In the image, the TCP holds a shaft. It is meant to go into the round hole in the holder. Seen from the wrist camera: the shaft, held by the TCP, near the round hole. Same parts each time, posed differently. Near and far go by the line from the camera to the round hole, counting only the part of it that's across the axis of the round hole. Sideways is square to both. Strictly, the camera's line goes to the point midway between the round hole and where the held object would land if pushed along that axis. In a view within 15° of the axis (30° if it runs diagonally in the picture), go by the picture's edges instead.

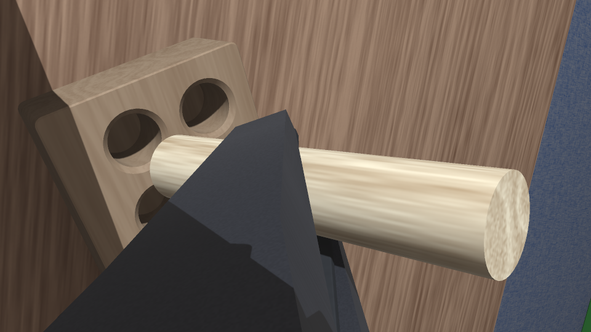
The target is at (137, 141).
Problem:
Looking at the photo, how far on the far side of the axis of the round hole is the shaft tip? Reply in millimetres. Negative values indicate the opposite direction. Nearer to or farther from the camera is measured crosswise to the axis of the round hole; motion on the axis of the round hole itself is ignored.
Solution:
0.0
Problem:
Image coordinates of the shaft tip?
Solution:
(178, 166)
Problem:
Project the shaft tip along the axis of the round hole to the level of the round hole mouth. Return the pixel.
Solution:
(137, 141)

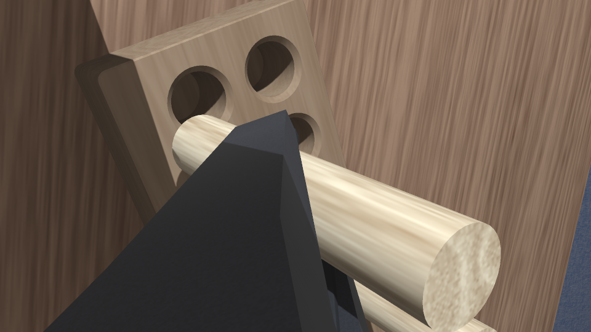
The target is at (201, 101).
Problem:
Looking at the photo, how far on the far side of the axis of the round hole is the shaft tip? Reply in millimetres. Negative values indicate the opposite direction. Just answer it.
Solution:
-0.8
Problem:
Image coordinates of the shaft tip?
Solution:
(201, 145)
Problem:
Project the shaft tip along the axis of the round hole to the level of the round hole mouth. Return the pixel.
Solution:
(186, 138)

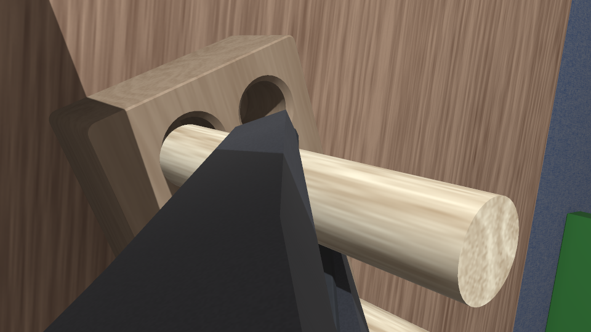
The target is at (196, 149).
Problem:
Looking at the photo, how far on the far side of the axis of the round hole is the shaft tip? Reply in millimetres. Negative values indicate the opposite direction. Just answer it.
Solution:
-1.7
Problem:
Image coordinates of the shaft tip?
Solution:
(188, 155)
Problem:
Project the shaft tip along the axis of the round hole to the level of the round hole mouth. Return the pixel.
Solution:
(188, 155)

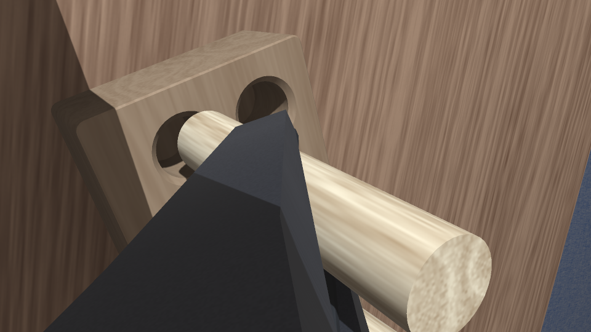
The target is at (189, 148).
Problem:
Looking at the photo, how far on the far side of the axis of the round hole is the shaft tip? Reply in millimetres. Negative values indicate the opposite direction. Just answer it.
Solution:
3.4
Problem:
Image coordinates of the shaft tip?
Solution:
(207, 141)
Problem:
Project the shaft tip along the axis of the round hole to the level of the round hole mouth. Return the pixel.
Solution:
(206, 140)

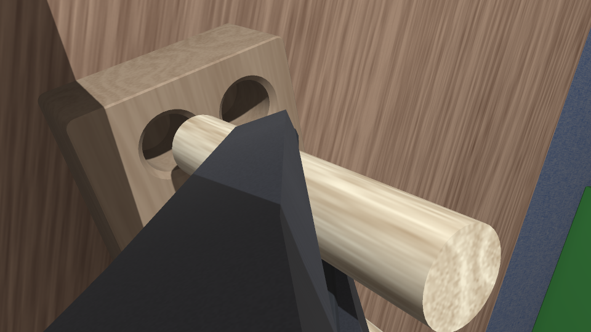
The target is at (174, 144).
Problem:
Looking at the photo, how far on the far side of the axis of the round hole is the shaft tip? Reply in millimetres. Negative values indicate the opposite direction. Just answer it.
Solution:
1.6
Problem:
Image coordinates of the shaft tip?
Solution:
(201, 145)
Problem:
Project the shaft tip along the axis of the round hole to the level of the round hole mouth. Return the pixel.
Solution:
(186, 135)

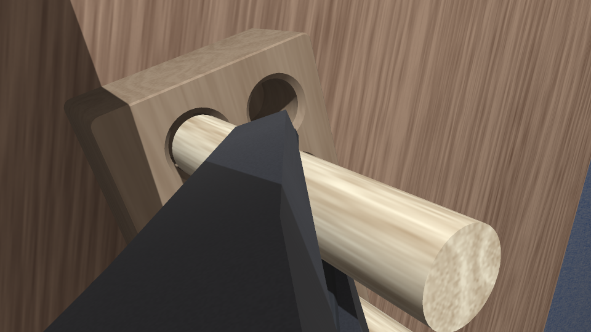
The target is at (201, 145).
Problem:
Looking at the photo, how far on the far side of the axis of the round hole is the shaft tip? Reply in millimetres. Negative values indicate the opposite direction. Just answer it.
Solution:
0.0
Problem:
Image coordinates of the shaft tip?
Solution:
(201, 145)
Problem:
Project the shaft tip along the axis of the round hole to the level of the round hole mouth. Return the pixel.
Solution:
(201, 145)
